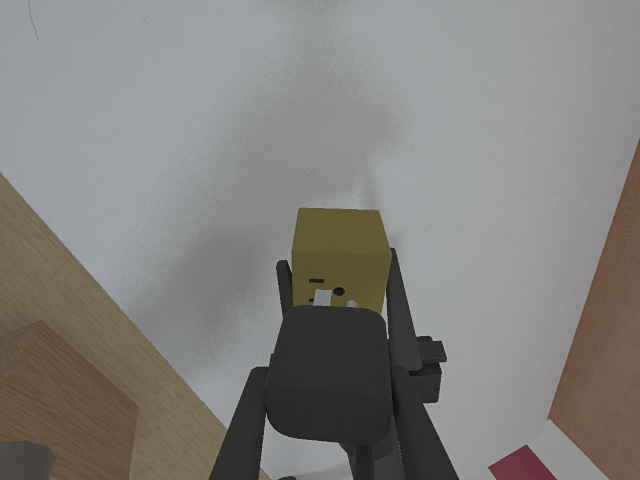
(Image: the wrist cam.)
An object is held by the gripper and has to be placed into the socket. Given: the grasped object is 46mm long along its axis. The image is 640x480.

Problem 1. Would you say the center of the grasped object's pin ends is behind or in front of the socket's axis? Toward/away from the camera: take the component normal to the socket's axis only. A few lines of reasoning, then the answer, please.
Tip at (337, 303), socket at (326, 291)
Gap along the axis ≈ 22.0 mm
Pushed straight in, it lands at (335, 269)
Its miss has a component of 21.8 px toward the viewer
Scale that way ≈ 1.62 px/mm
Offset = 21.8 / 1.62 = 13.5 mm
So: in front

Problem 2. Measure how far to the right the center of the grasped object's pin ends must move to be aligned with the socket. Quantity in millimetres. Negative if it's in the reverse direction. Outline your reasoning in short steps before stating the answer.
Tip at (337, 303), socket at (326, 291)
Gap along the axis ≈ 22.0 mm
Pushed straight in, it lands at (335, 269)
Its miss has a component of 9.4 px to the right
Scale that way ≈ 2.11 px/mm
Offset = 9.4 / 2.11 = 4.5 mm
So: -4.5

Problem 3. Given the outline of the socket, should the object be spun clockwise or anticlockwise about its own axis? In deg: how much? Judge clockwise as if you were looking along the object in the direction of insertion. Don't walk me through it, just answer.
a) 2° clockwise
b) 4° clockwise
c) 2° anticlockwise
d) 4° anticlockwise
b

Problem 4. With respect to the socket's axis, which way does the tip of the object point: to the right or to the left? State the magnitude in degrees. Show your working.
Tip at (337, 303)
30 mm back along its center line: (331, 367)
If it were straight, that would be at (339, 368)
The difference has a component of 8.4 px to the left
At about 3.06 px/mm, that's 8.4 / 3.06 = 2.7 mm
Its back end leans asin(2.7 / 30) = 5° that way, so its tip points to the right
So: right, 5°
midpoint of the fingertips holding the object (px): (328, 370)
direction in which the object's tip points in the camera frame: [0.11, -0.54, 0.83]
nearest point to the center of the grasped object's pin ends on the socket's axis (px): (326, 326)
